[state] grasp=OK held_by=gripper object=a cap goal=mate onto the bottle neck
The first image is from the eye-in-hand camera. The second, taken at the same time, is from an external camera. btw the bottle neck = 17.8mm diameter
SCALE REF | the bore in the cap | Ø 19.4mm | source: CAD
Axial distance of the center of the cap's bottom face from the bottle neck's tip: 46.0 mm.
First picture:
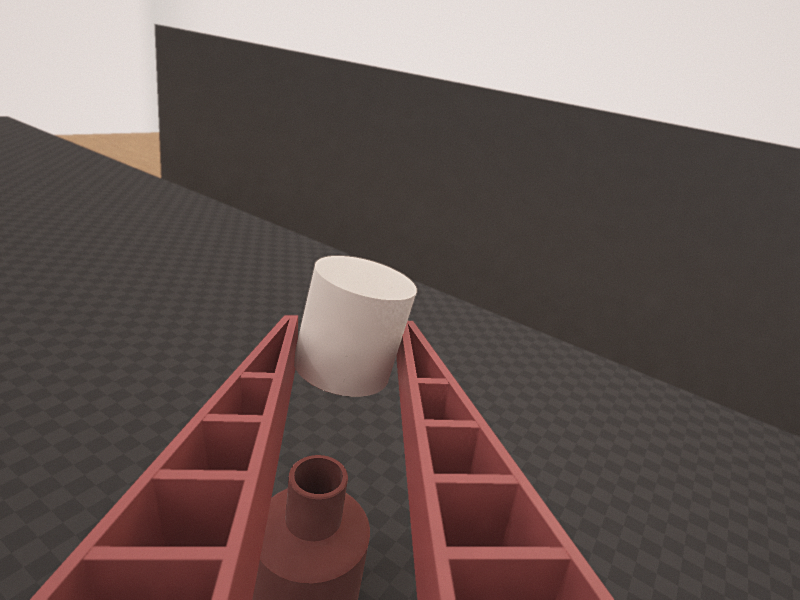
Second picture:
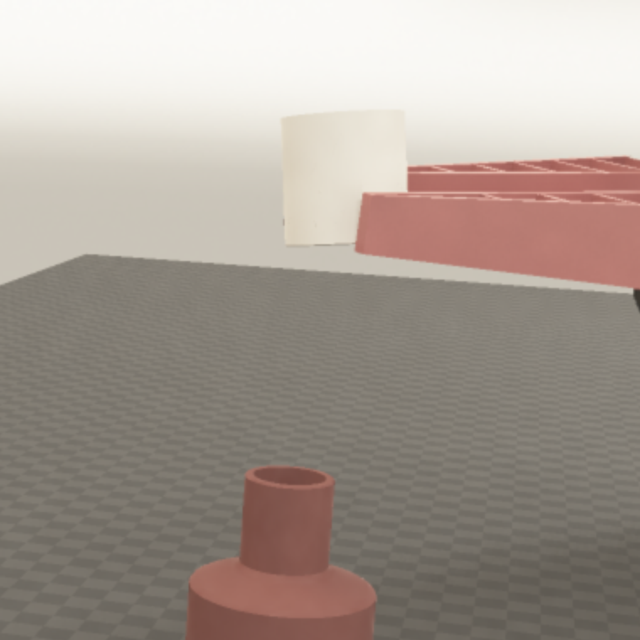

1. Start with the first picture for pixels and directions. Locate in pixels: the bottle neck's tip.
(318, 475)
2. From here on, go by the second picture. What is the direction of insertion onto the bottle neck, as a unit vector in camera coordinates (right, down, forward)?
[-0.04, 0.98, 0.20]
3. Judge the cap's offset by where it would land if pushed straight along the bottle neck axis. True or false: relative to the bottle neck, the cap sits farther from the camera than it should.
True
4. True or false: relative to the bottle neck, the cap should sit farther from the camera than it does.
False
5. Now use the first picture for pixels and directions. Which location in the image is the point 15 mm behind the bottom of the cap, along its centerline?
(356, 315)
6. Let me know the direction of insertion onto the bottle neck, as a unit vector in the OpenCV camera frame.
[-0.16, 0.89, 0.43]
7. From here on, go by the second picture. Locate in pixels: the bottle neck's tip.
(289, 475)
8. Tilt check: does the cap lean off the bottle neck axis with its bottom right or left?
right
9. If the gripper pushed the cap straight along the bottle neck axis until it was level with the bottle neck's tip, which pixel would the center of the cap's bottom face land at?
(329, 470)
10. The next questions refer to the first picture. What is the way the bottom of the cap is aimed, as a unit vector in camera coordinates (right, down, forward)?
[-0.27, 0.89, 0.36]
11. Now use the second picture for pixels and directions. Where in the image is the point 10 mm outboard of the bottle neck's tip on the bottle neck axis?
(293, 426)
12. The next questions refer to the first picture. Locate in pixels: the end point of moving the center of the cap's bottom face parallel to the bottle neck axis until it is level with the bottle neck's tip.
(323, 502)
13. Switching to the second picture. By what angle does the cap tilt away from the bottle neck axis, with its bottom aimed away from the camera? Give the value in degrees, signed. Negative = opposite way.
-4.5
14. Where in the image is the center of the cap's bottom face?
(346, 243)
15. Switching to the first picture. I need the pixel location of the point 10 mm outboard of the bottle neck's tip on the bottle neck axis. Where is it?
(321, 450)
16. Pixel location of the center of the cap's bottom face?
(341, 368)
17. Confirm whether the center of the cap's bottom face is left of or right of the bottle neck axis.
right
